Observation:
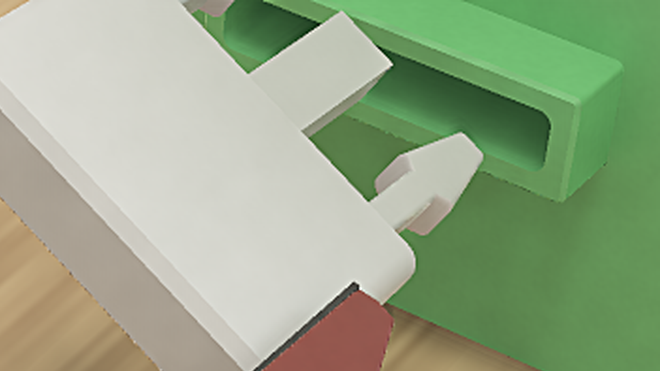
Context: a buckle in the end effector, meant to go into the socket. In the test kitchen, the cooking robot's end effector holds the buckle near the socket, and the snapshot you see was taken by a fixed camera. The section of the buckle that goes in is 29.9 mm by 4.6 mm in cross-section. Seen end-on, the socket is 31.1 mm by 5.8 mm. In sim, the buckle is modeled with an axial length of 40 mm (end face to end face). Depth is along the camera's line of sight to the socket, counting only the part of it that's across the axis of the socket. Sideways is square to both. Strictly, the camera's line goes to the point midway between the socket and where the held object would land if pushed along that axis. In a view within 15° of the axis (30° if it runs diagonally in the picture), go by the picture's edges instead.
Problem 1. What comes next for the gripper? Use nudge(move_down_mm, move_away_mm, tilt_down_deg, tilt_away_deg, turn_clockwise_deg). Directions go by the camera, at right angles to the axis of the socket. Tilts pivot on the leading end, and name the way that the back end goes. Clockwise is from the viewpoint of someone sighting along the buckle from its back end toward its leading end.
nudge(3.0, 3.9, 2, 6, -29)
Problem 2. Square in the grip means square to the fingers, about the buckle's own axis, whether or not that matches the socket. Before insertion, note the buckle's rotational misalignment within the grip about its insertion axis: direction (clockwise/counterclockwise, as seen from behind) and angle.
Clockwise, 18°
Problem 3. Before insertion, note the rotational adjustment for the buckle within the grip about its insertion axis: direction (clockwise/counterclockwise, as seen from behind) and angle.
Counterclockwise, 18°
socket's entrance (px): [381, 79]
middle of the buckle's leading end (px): [354, 53]
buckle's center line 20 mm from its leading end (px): [227, 142]
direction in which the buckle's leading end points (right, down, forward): [0.58, -0.44, 0.69]
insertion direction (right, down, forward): [0.61, -0.50, 0.61]
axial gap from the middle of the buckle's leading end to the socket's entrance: 5.1 mm
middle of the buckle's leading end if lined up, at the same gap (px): [348, 105]
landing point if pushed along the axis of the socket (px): [387, 27]
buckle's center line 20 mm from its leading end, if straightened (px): [216, 161]
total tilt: 6°
